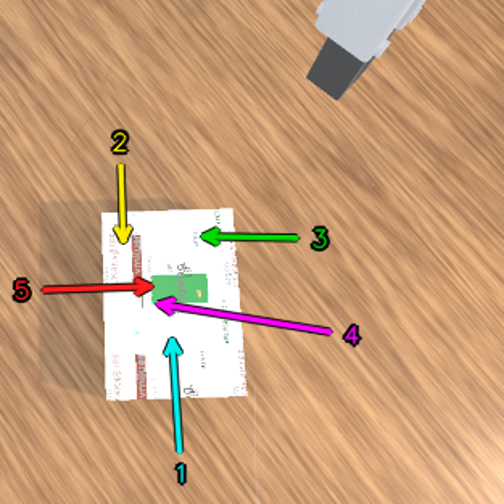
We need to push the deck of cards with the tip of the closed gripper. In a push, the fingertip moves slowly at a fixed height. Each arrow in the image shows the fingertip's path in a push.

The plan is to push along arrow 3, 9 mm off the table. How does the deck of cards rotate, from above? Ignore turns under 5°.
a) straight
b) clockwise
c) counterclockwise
c

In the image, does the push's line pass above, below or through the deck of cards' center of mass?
Above it
